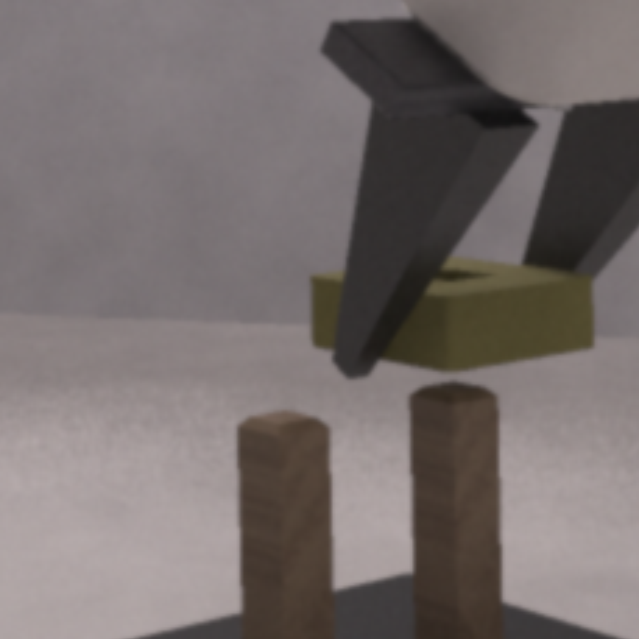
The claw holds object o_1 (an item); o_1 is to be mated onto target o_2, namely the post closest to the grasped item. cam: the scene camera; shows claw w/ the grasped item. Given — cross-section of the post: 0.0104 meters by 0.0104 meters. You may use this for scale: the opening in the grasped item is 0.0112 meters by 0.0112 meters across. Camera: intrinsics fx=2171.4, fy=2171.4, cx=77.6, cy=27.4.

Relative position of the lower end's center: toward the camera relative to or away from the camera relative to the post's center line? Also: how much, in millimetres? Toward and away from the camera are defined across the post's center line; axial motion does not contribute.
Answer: Unclear from this view: probably between 5.0 mm toward and 6.0 mm away. A closer look or another angle would help.
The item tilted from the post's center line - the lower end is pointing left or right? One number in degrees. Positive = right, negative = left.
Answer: 0.1
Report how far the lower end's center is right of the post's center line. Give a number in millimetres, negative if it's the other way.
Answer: -0.2
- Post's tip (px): x=453, y=386
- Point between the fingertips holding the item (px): x=434, y=358
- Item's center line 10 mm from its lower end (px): x=450, y=287
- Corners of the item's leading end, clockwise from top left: x=307, y=346, x=453, y=323, x=599, y=348, x=449, y=374
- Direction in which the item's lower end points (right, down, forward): [0.03, 1.00, 0.03]
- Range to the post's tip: 37.2 cm
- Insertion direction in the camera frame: [0.03, 1.00, 0.03]
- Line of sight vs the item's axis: 80.1°
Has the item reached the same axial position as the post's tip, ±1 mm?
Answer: No
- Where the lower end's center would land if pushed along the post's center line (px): x=452, y=386
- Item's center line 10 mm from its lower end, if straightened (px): x=450, y=287
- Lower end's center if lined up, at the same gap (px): x=452, y=347
